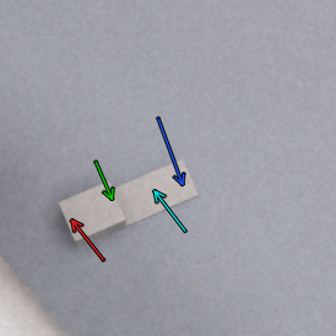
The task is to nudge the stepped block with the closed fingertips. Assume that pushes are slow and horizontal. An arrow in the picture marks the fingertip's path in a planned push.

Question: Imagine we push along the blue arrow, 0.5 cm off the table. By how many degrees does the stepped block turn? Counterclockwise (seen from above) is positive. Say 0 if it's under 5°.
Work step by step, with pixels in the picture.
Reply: The push goes from (158, 118) to (182, 184).
In the picture, it goes mostly down.
The center of mass is at (107, 210).
The push's line passes right of the center of mass.
Pushing down, right of the center of mass, turns it clockwise.
Answer: -19
